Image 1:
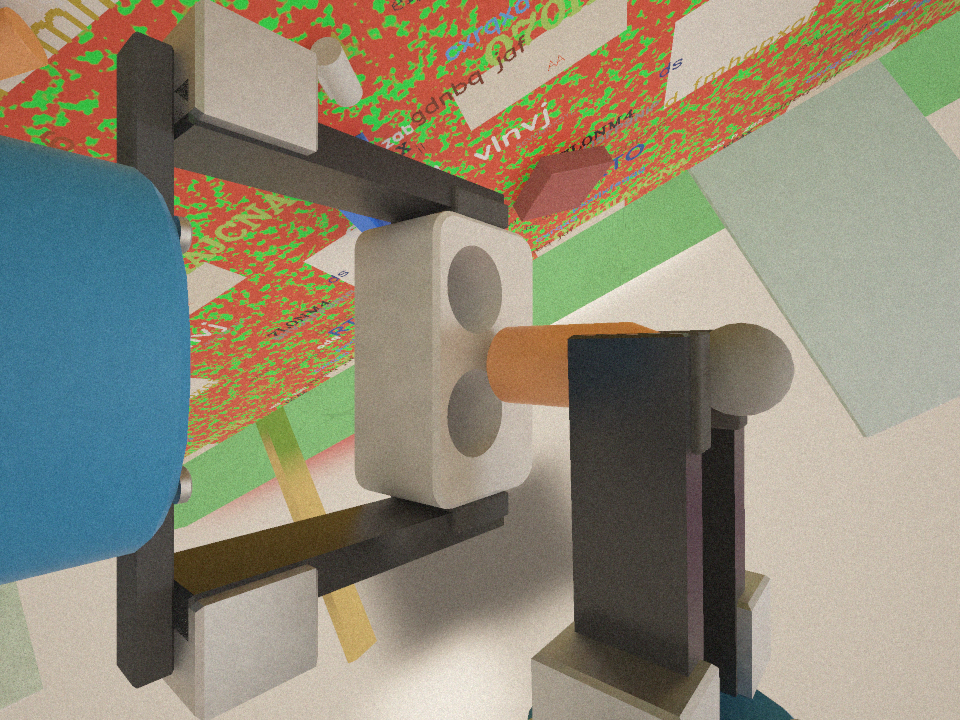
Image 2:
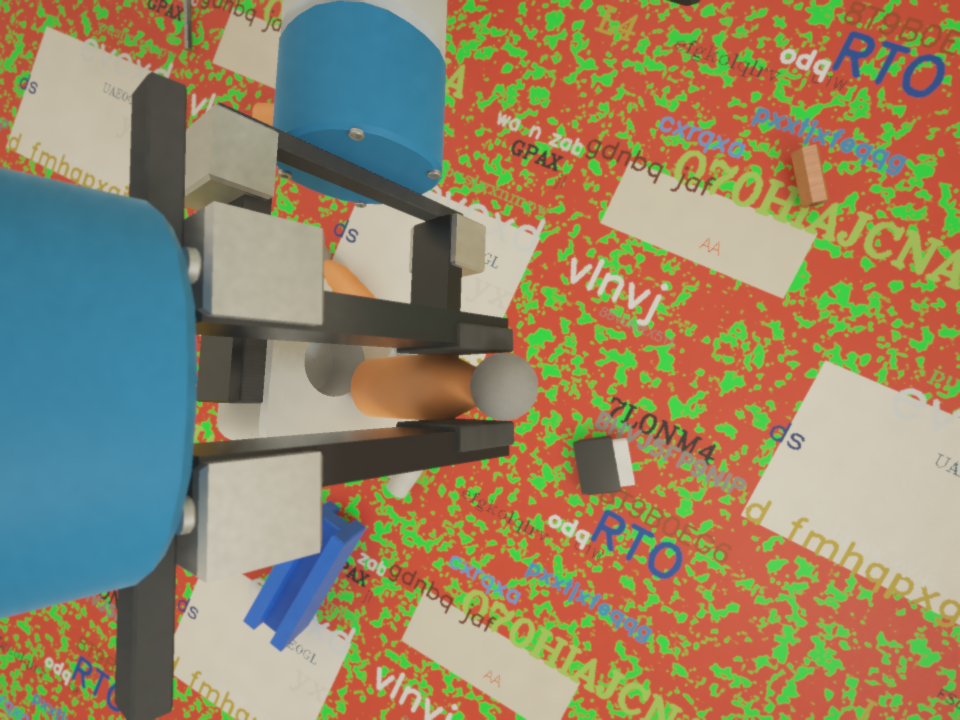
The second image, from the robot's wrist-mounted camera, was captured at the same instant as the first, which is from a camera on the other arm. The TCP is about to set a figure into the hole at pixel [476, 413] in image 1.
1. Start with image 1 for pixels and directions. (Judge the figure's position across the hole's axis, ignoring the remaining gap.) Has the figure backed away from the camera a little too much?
Yes
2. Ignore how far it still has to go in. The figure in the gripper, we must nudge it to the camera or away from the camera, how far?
To the camera, 6.4 mm.
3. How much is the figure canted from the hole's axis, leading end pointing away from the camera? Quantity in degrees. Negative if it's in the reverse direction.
2
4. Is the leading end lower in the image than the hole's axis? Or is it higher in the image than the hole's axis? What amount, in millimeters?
higher, 12.7 mm
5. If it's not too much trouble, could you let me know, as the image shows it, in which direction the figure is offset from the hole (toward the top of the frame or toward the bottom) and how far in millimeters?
Toward the top of the frame, 12.7 mm
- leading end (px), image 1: [509, 364]
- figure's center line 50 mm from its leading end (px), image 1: [714, 368]
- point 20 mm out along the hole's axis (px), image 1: [544, 418]
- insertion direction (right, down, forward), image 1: [-0.79, 0.00, 0.62]
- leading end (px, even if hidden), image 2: [375, 387]
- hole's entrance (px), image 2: [336, 361]
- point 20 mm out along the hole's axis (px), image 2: [375, 362]
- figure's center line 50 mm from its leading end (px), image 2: [490, 386]
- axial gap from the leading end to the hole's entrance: 5.1 mm
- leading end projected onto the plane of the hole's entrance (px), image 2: [365, 386]
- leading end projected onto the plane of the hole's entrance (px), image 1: [493, 364]
